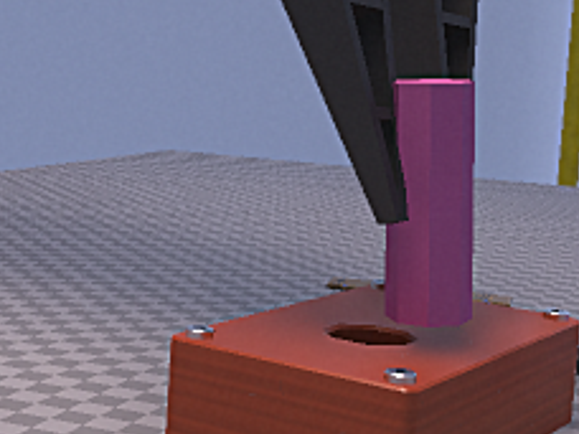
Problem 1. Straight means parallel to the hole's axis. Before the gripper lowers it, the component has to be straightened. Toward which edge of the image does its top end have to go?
Right
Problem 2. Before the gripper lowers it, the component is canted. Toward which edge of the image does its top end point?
Left
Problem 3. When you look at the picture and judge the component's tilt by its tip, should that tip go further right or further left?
The tip should go further left.
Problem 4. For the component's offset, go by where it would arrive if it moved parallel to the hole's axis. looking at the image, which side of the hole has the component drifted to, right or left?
right
